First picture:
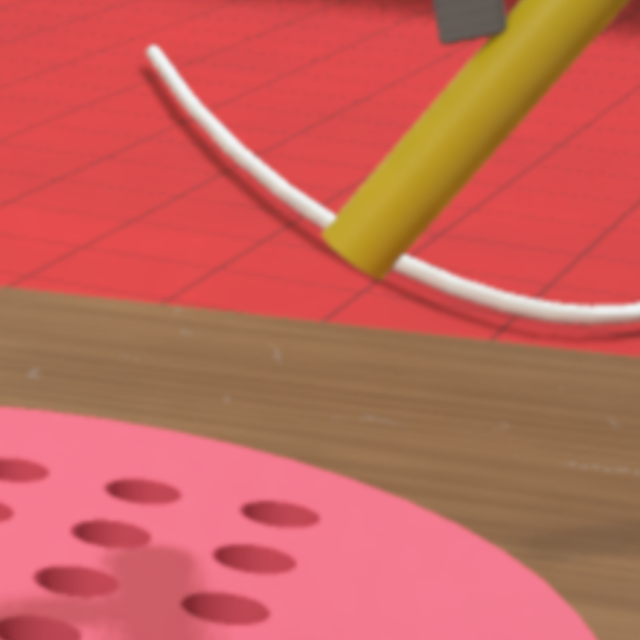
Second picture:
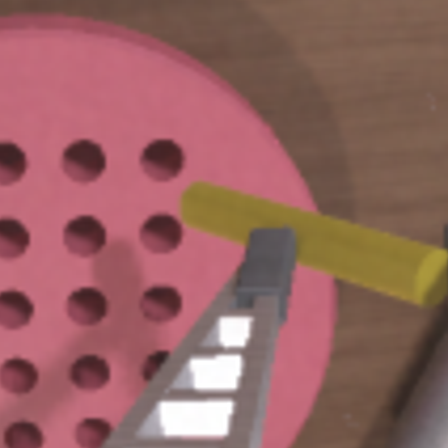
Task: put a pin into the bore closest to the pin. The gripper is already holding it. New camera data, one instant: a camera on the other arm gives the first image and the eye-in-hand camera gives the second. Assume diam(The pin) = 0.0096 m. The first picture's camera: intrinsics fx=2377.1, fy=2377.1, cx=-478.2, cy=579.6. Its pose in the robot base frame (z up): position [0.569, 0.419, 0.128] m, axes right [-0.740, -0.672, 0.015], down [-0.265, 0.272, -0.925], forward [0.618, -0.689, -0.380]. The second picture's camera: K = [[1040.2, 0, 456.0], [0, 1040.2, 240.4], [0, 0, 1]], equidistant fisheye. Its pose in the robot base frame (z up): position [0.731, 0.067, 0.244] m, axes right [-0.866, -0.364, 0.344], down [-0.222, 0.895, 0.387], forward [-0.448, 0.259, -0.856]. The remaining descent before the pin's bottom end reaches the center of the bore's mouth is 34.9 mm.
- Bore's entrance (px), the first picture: (279, 514)
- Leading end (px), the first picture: (352, 255)
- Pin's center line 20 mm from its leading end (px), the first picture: (463, 128)
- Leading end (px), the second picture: (197, 204)
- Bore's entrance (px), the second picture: (162, 160)
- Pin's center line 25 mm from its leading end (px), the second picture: (284, 231)
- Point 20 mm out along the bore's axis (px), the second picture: (170, 190)
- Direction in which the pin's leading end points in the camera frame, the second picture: [-0.79, -0.22, 0.57]
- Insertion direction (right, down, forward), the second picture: [-0.34, -0.39, 0.86]
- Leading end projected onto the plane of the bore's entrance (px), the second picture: (179, 149)
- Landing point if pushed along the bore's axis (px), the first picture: (313, 513)
